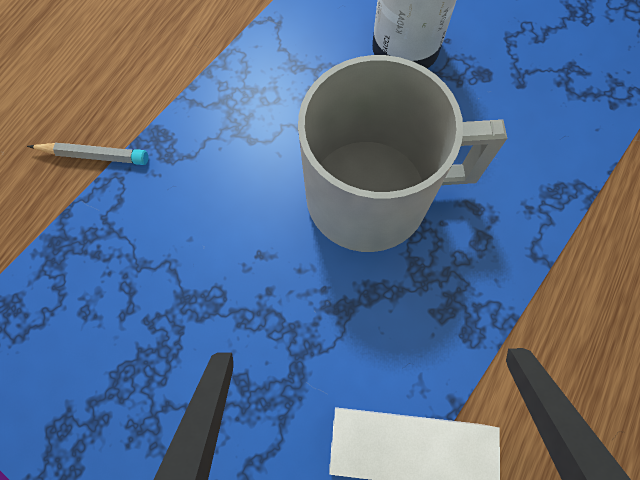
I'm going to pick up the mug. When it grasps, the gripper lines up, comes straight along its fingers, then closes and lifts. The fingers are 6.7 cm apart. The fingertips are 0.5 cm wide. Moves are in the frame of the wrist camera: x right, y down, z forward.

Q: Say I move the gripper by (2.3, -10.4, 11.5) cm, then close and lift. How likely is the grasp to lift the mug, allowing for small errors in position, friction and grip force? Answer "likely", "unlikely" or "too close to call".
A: unlikely

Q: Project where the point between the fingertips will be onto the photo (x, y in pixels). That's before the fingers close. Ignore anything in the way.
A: (391, 85)

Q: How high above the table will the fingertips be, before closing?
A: 10.8 cm
